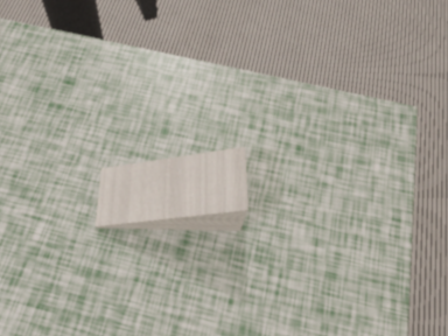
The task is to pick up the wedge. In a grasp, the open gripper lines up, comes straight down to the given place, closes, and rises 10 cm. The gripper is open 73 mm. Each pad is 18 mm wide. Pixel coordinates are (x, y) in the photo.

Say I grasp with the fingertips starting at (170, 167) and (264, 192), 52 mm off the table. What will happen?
The fingers miss it, and close on air.
